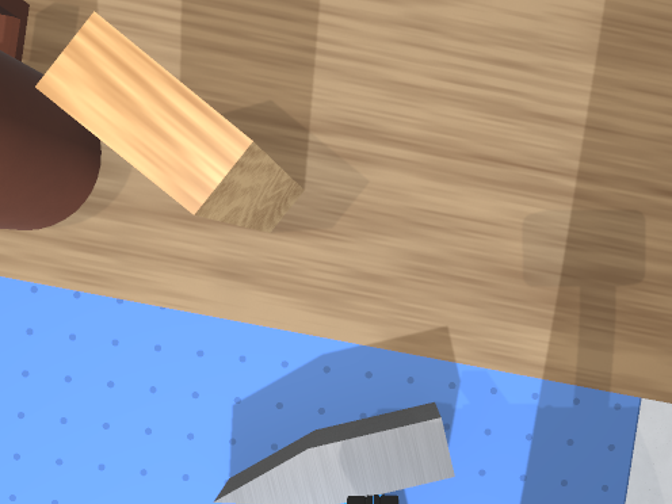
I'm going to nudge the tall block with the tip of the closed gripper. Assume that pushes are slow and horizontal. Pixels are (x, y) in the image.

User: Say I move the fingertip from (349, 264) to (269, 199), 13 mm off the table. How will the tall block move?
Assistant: It slides along with almost no turn.
